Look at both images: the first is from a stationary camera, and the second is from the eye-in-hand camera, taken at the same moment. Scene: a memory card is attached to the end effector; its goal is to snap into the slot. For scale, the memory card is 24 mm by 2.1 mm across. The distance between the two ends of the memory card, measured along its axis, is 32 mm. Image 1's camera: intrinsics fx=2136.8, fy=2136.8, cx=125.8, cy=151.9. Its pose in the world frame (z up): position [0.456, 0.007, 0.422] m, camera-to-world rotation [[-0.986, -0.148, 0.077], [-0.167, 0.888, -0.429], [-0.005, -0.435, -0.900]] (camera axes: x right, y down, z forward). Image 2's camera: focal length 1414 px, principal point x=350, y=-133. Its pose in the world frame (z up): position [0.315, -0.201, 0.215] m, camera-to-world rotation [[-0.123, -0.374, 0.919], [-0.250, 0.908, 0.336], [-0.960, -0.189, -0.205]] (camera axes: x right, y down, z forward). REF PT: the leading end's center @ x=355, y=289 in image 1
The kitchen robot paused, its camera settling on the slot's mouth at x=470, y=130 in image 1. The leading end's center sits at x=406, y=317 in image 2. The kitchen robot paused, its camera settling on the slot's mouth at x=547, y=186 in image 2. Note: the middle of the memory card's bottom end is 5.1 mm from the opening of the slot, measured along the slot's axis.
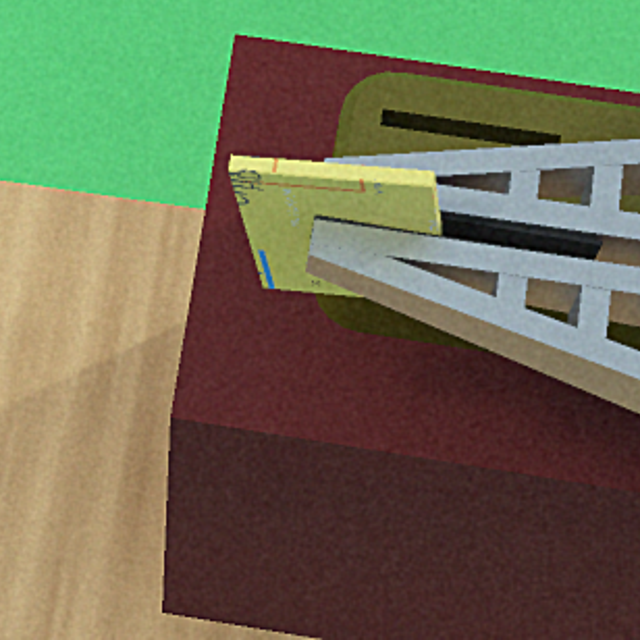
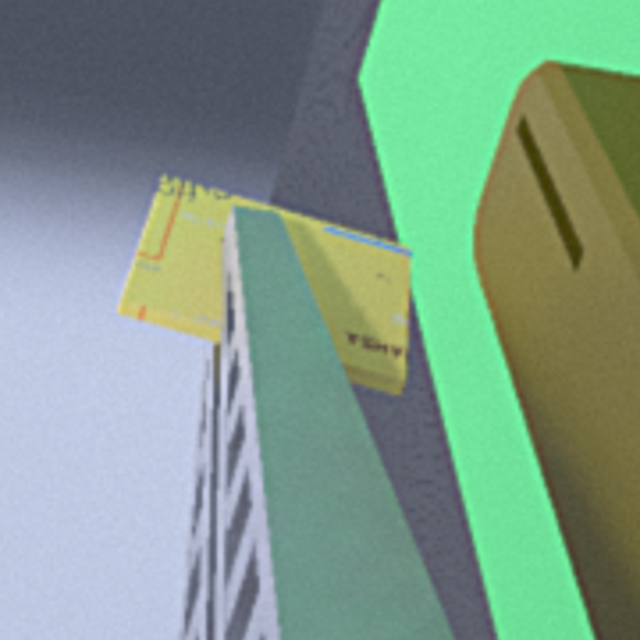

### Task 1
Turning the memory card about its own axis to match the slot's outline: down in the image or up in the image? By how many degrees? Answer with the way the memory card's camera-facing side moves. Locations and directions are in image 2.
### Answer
1° up

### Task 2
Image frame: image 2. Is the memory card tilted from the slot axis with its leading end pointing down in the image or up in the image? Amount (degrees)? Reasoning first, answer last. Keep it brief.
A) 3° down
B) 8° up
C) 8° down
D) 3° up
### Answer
Leading end at x=406, y=317
30 mm back along its center line: x=157, y=244
If it were straight, that would be at x=150, y=284
The difference has a component of 38.9 px up in the image
At about 9.21 px/mm, that's 38.9 / 9.21 = 4.2 mm
Its rear end leans asin(4.2 / 30) = 8° that way, so its leading end points down in the image
Final answer: C

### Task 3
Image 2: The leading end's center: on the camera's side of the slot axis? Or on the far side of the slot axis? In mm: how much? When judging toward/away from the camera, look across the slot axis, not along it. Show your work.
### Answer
Image 2: leading end at x=406, y=317, slot at x=547, y=186
Image 1: leading end at x=355, y=289, slot at x=470, y=130
Let g be the gap along the axis, d the offset away from image 2's camera, and s the offset downward in image 2
s ≈ 15.6 mm
In image 2 it looks 14.2 mm out along the axis: 0.93 g + 0.37 d - 0.02 s = 14.2
In image 1 it looks -24.0 mm out along the axis: 0.47 g - 0.62 d - 0.63 s = -24.0
Solving: g = 5.0 mm, d = 26.6 mm
Final answer: 26.6 mm to the far side

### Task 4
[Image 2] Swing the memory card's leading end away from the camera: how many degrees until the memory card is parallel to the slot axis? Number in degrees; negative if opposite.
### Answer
8
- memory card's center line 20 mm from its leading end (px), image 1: x=340, y=217
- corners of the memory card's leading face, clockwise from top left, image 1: x=266, y=274, x=450, y=291, x=448, y=305, x=263, y=288
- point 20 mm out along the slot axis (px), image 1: x=492, y=60
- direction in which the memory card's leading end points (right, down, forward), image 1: [0.19, 0.49, 0.85]
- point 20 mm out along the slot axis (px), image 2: x=358, y=157
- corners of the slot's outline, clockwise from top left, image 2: x=522, y=111, x=584, y=251, x=576, y=274, x=515, y=131
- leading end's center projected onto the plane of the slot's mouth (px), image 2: x=448, y=322
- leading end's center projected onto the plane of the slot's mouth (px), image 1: x=352, y=304

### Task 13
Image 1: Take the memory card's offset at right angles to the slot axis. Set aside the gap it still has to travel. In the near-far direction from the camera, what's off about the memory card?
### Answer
It's too near the camera.
